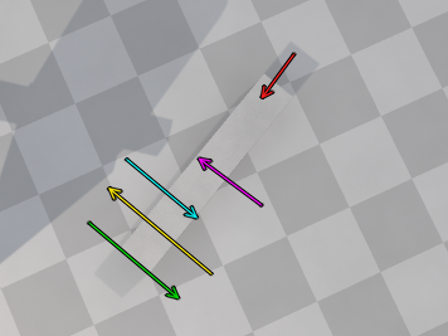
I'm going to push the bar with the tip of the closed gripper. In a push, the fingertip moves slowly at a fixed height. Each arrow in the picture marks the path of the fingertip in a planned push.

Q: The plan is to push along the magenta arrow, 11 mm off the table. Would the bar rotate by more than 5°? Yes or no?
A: Yes
